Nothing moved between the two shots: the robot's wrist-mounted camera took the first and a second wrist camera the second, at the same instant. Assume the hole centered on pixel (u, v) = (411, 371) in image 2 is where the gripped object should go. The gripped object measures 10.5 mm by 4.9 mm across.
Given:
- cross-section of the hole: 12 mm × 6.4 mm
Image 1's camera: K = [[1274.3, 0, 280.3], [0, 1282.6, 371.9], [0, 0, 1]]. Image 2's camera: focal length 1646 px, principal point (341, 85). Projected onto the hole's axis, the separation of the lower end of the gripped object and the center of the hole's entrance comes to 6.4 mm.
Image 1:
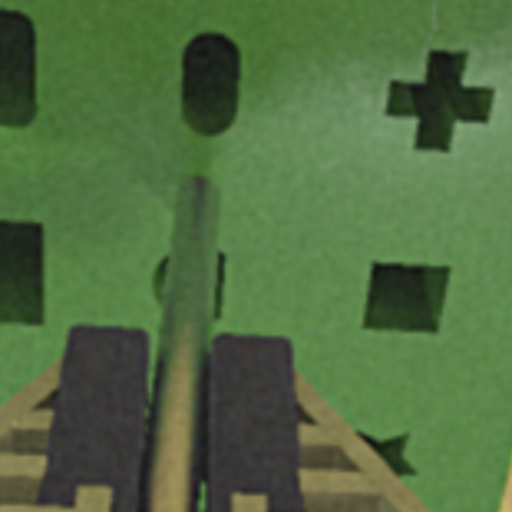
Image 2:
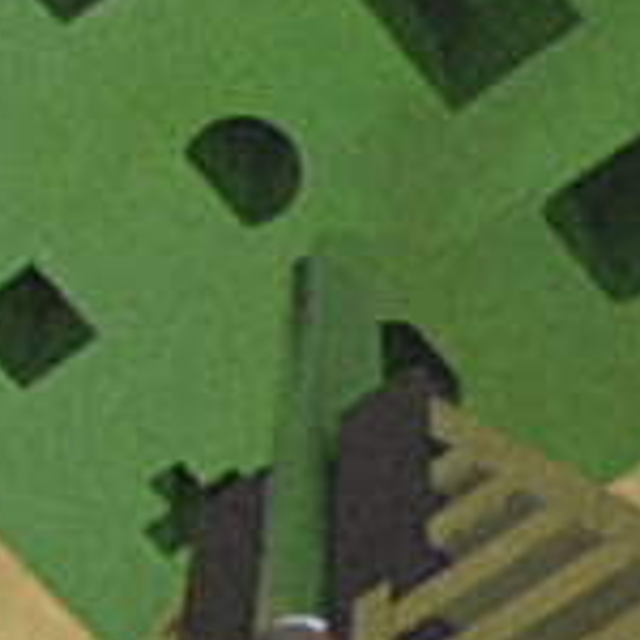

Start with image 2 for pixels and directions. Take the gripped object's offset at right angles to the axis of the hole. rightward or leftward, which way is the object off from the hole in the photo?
leftward

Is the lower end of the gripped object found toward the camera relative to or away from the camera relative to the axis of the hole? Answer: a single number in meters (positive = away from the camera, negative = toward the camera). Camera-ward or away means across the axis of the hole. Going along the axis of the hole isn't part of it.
-0.0106

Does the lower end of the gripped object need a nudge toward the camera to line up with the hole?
No

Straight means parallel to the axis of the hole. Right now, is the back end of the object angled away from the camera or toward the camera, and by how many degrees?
Toward the camera, 3 degrees

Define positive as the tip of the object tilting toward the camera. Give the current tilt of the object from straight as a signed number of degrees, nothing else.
-3
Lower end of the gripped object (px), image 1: (197, 216)
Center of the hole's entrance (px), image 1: (210, 85)
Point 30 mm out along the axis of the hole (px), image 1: (205, 217)
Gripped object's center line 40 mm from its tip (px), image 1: (174, 456)
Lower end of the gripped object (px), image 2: (332, 302)
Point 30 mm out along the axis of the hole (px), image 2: (426, 566)
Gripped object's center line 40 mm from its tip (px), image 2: (329, 561)
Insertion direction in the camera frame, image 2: [0.00, -0.33, 0.94]
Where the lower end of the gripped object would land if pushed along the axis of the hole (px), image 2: (332, 270)
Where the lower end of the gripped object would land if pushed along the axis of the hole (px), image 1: (199, 189)
